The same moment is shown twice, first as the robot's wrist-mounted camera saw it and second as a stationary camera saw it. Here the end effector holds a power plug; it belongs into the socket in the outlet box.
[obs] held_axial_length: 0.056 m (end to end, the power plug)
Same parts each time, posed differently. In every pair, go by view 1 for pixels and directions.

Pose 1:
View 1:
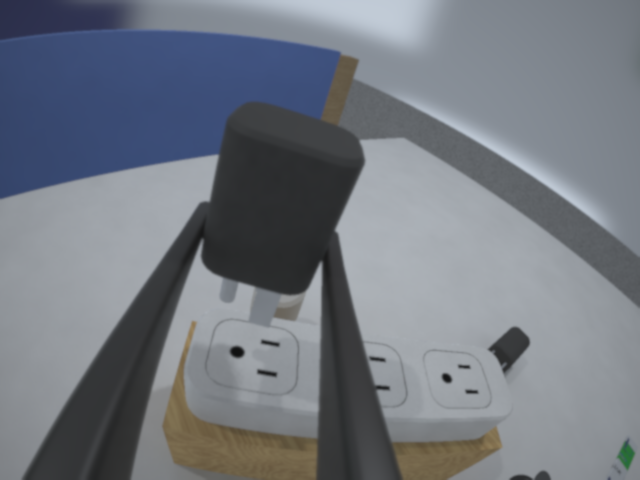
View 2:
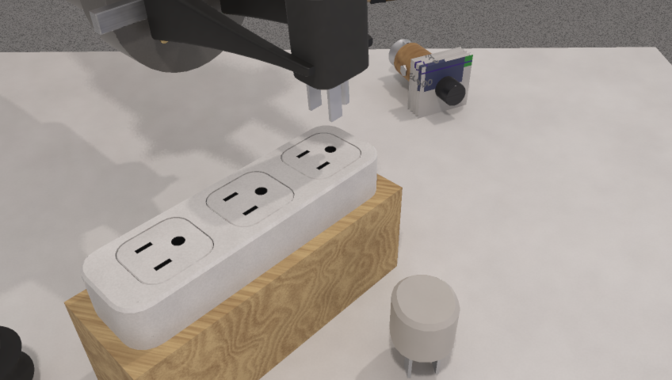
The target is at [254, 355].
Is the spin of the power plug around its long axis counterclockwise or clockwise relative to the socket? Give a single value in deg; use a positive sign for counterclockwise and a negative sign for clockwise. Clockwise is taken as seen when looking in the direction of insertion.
-2

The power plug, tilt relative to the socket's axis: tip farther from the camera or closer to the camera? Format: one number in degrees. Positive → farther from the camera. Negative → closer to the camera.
0

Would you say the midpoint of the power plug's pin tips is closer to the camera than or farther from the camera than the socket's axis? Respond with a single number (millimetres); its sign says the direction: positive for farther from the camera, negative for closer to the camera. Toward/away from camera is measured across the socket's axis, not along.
3

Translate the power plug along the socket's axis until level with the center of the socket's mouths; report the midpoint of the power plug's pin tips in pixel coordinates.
[238, 345]

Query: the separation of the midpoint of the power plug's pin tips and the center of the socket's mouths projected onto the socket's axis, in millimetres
23

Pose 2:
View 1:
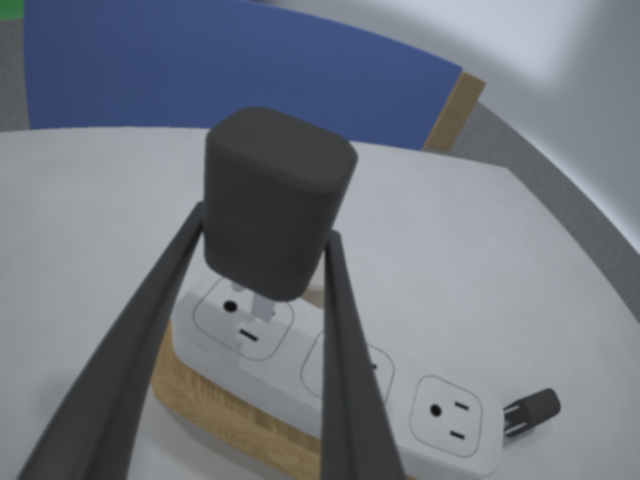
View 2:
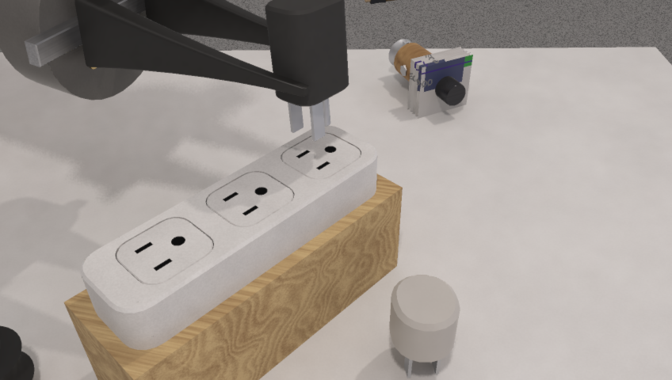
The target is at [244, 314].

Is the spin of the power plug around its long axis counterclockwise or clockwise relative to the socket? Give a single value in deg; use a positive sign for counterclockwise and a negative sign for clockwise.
3

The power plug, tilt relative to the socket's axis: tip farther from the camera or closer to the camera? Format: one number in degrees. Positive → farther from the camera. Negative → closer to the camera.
5

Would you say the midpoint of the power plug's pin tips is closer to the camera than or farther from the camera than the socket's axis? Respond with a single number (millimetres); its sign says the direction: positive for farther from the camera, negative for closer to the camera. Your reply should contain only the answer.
-1

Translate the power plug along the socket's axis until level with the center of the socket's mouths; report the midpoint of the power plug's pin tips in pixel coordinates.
[248, 318]

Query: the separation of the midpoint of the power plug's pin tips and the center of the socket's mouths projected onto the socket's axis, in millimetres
14

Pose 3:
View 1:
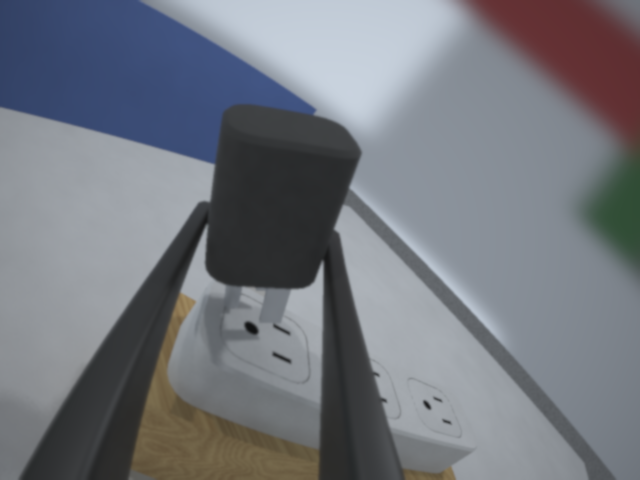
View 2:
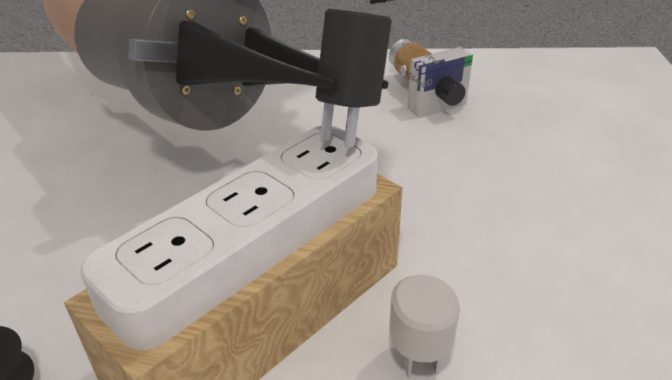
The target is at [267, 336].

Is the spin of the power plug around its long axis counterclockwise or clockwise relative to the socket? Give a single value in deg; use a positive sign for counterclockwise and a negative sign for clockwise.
12

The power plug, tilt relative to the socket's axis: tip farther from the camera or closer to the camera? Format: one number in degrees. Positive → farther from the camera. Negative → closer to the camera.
19

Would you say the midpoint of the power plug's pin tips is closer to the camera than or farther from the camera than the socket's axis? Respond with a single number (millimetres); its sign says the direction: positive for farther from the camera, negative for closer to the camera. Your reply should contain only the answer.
1

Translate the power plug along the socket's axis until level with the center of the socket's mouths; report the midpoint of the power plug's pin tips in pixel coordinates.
[243, 313]

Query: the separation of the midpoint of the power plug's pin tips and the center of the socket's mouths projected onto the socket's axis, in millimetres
4

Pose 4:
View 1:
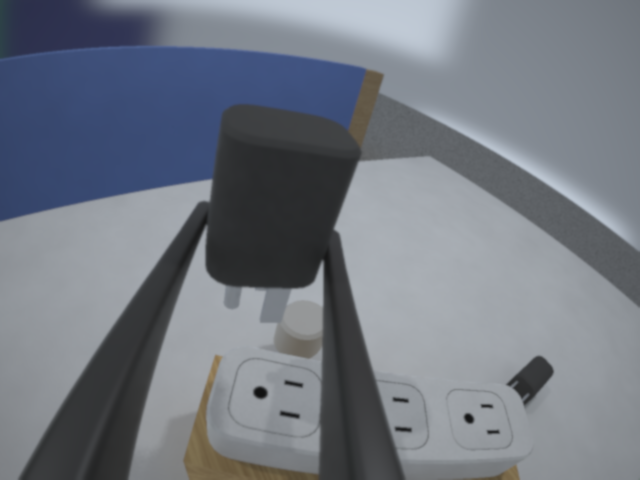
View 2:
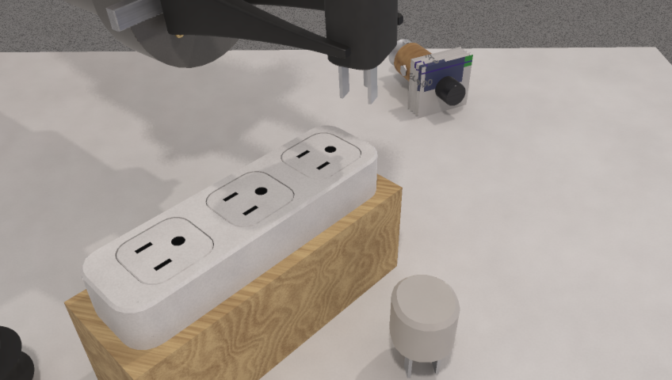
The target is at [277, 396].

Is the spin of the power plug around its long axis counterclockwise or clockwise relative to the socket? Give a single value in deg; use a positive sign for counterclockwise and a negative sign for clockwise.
18

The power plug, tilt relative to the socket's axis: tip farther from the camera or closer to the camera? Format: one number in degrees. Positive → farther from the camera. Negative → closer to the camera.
1

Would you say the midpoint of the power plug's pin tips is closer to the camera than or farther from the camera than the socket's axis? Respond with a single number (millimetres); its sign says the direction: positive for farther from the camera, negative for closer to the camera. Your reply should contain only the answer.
12

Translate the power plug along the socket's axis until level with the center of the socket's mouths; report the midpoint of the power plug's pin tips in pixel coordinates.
[242, 360]

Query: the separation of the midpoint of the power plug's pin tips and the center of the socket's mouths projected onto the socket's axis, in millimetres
30
